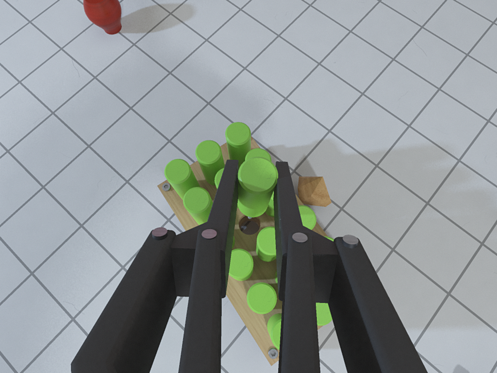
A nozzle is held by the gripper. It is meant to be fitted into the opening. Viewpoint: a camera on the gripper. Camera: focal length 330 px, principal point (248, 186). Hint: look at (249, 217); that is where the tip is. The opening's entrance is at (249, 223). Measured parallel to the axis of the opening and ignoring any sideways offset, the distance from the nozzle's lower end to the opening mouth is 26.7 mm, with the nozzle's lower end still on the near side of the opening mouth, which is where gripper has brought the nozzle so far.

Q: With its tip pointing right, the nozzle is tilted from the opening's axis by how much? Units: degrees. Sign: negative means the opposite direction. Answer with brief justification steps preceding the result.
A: Tip at (249, 217)
50 mm back along its center line: (253, 196)
If it were straight, that would be at (249, 196)
The difference has a component of 4.7 px right
At about 1.95 px/mm, that's 4.7 / 1.95 = 2.4 mm
Its top leans asin(2.4 / 50) = 3° that way, so its tip points left
Answer: -3
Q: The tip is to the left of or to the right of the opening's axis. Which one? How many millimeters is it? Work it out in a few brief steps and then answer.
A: Tip at (249, 217), opening at (249, 223)
Gap along the axis ≈ 26.7 mm
Pushed straight in, it lands at (250, 225)
Its miss has a component of 0.6 px right
Scale that way ≈ 1.36 px/mm
Offset = 0.6 / 1.36 = 0.4 mm
Answer: 0.4 mm right
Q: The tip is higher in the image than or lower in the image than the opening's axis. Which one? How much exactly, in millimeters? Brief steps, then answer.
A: Tip at (249, 217), opening at (249, 223)
Gap along the axis ≈ 26.7 mm
Pushed straight in, it lands at (250, 225)
Its miss has a component of 1.1 px toward the bottom of the picture
Scale that way ≈ 1.35 px/mm
Offset = 1.1 / 1.35 = 0.8 mm
Answer: 0.8 mm lower
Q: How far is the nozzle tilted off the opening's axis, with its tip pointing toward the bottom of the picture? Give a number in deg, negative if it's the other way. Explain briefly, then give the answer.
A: Tip at (249, 217)
50 mm back along its center line: (253, 196)
If it were straight, that would be at (249, 196)
The difference has a component of 0.4 px toward the bottom of the picture
At about 1.88 px/mm, that's 0.4 / 1.88 = 0.2 mm
Its top leans asin(0.2 / 50) = 0° that way
Answer: 0
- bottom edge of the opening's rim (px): (249, 234)
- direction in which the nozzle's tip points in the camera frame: [-0.04, 0.30, 0.95]
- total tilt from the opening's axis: 3°
